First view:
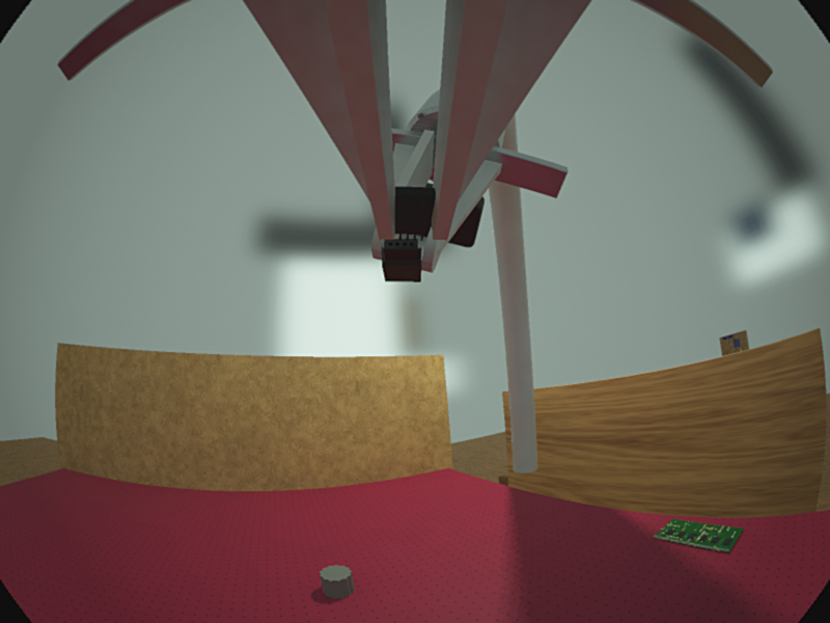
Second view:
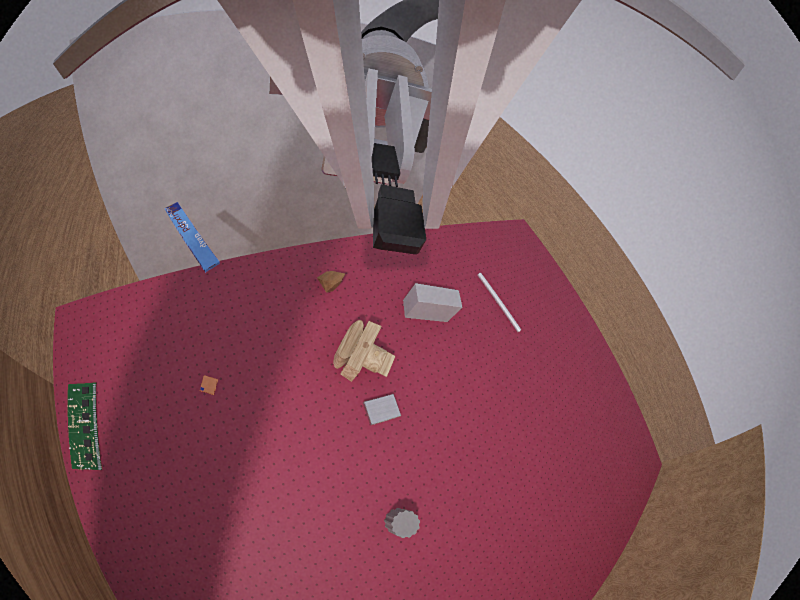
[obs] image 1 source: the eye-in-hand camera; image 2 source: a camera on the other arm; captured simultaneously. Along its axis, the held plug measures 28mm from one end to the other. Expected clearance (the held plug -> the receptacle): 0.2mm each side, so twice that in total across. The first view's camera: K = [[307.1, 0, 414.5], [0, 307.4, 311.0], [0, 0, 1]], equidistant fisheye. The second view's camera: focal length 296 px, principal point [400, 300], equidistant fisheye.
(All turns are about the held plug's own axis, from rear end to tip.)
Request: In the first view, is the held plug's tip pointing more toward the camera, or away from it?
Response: away
